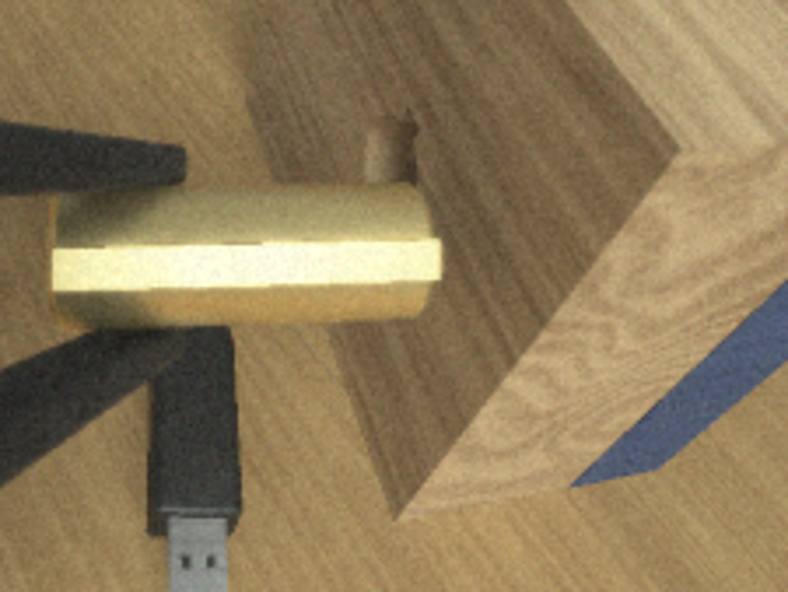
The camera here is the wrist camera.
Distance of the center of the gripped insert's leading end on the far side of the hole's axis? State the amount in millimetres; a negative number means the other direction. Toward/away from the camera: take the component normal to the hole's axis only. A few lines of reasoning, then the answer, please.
Tip at (414,249), hole at (389,171)
Gap along the axis ≈ 7.3 mm
Pushed straight in, it lands at (464,244)
Its miss has a component of 67.2 px towards the camera
Scale that way ≈ 3.44 px/mm
Offset = 67.2 / 3.44 = 19.5 mm
So: -19.5
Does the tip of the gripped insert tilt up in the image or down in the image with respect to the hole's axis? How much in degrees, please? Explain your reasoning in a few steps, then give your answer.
Tip at (414,249)
30 mm back along its center line: (180,255)
If it were straight, that would be at (186,272)
The difference has a component of 15.8 px up in the image
At about 8.35 px/mm, that's 15.8 / 8.35 = 1.9 mm
Its tail end leans asin(1.9 / 30) = 4° that way, so its tip points down in the image
So: 4 degrees down
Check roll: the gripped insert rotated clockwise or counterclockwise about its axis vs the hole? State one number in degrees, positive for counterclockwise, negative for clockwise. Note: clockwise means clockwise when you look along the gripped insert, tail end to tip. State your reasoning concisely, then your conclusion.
Across its tip, its midline runs from (414,190) to (415,309)
Matched to the hole, that would run from (402,204) to (428,299)
So it's rolled about 43° clockwise
So: -43
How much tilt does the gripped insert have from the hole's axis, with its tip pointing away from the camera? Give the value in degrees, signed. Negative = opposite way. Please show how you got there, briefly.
If it were straight, the gripped insert would be seen about 62° from end-on
It's seen about 72° from end-on
Its tail end leans 72 - 62 = 10° away from the camera, so its tip points towards the camera
So: -10
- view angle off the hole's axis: 63 degrees
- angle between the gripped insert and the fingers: 67 degrees
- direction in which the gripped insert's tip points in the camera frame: [0.99, -0.01, 0.15]
